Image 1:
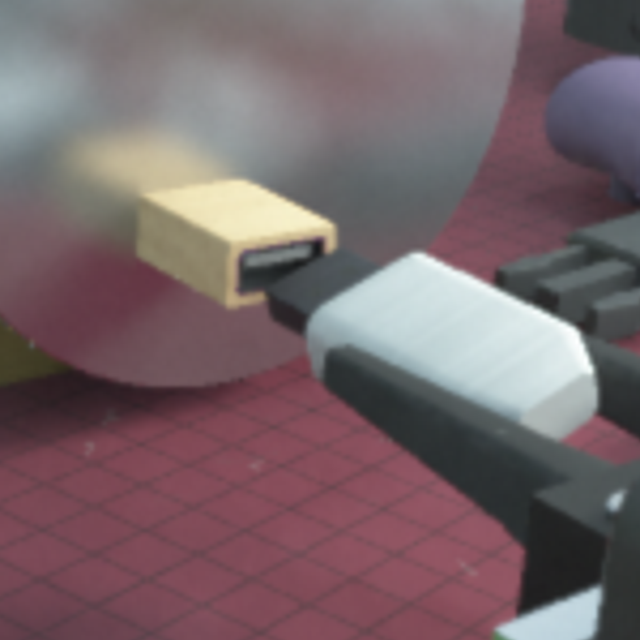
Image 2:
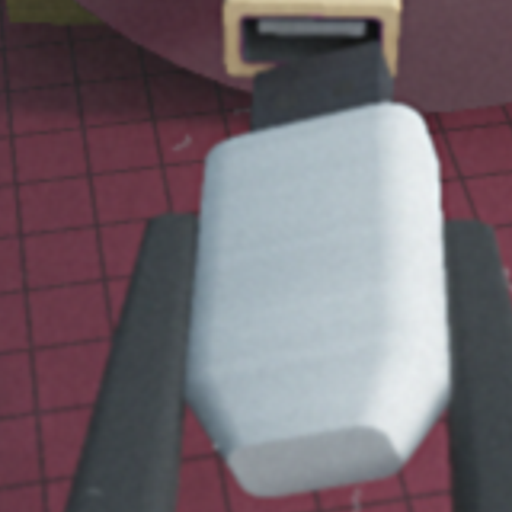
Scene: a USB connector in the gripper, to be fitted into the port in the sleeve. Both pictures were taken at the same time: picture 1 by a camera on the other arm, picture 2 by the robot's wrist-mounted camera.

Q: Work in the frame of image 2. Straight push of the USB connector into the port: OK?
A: No. Turn the USB connector 19° clockwise, as seen from its rear end. Move the USB connector 1.2 mm left and 1.2 mm toward the camera. Then push it straight in.

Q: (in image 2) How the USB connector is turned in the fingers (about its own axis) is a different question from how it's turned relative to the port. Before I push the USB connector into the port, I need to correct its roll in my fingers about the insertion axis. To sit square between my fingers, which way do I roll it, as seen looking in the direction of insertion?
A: Clockwise

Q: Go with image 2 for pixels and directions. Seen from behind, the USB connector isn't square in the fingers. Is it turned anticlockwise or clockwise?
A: anticlockwise

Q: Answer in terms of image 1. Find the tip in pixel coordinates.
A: (305, 282)

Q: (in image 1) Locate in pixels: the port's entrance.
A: (282, 265)

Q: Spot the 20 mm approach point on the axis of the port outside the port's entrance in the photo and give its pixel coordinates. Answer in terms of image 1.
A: (390, 322)

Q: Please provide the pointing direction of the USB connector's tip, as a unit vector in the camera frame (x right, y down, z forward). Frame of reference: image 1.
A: [-0.73, -0.36, 0.58]

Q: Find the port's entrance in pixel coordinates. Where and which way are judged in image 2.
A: (311, 40)

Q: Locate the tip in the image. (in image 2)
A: (323, 73)

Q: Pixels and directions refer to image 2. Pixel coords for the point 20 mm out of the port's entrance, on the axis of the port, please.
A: (306, 191)

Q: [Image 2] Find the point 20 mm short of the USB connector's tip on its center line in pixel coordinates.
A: (319, 229)

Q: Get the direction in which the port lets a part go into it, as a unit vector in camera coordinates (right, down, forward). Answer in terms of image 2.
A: [0.02, -0.74, 0.67]

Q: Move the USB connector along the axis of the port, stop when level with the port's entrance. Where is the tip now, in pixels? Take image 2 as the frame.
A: (323, 51)

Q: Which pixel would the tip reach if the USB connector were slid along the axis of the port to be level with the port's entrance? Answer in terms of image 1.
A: (289, 273)

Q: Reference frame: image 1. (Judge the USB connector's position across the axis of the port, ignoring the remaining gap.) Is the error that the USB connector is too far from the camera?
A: Yes

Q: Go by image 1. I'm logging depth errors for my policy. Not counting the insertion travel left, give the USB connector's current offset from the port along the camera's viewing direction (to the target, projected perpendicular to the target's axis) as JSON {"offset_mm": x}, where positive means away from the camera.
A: {"offset_mm": 1.6}
